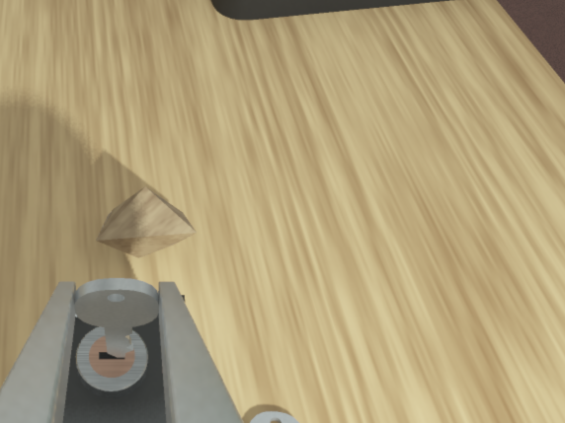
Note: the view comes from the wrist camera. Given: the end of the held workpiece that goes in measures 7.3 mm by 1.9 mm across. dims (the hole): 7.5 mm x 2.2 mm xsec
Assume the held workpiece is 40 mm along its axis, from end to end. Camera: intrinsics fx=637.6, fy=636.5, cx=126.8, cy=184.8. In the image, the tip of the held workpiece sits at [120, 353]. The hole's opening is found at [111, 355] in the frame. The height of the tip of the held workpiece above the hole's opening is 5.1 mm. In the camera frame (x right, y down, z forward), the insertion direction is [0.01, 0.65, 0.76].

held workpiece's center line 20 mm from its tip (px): [118, 322]
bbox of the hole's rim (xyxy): [98, 352, 125, 359]
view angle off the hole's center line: 26°
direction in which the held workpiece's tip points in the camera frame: [0.02, 0.61, 0.79]
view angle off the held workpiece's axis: 23°
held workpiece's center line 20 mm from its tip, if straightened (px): [119, 318]
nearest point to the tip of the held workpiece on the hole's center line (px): [111, 347]
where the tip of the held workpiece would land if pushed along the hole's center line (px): [121, 362]

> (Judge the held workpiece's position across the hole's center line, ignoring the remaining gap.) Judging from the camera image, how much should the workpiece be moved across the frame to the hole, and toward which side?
2.6 mm toward the left

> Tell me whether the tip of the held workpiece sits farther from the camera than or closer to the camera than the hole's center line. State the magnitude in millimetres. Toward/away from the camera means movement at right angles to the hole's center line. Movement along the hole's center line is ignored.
2.1 mm closer

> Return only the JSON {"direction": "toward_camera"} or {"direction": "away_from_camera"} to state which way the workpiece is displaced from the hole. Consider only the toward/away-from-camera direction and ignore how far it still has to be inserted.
{"direction": "toward_camera"}

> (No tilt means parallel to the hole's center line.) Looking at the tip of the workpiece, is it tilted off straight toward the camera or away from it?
Away

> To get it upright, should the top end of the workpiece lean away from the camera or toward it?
away
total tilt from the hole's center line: 4°
